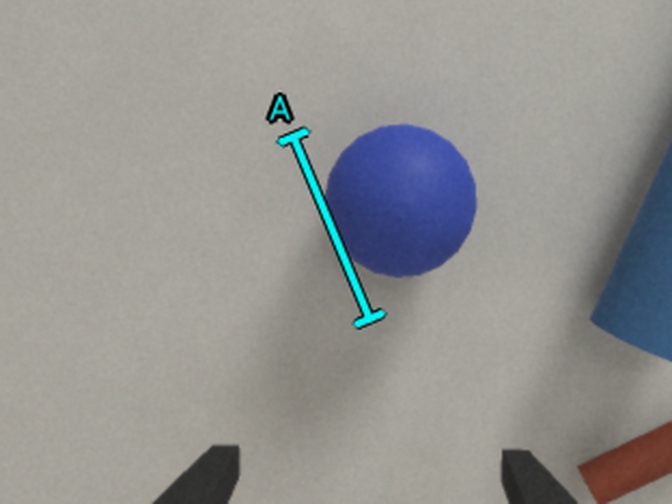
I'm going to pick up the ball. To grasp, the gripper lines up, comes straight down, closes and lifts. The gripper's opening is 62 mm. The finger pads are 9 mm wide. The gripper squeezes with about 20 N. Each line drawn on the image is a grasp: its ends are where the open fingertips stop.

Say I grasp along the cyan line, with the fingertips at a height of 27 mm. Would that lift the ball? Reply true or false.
false
